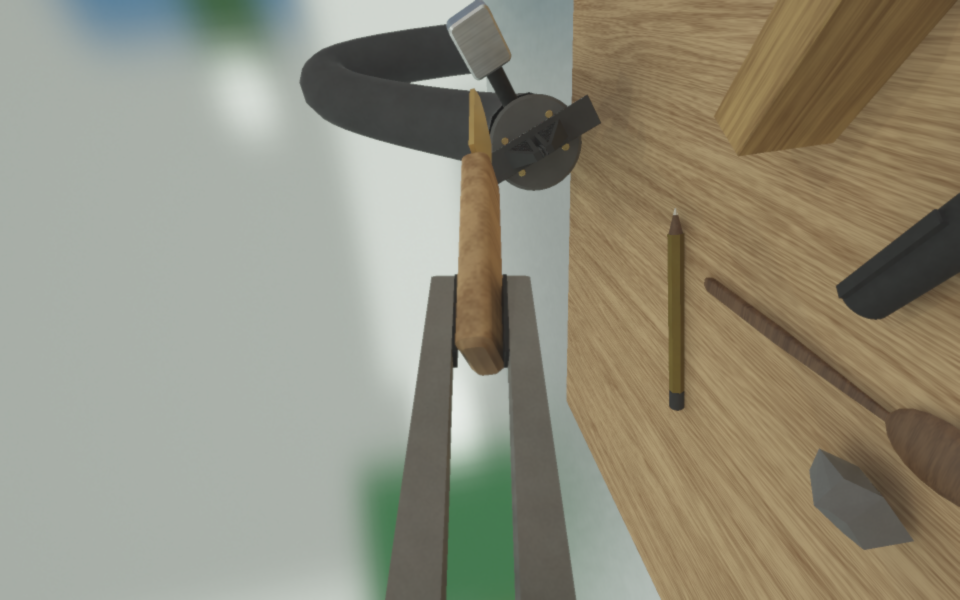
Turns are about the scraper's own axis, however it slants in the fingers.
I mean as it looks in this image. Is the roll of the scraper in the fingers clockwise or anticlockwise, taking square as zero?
Anticlockwise

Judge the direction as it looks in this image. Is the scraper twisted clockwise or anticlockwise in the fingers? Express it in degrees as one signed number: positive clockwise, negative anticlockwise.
-15

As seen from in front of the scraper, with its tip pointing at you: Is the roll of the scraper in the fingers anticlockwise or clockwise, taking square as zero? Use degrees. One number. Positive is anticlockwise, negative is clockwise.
-15
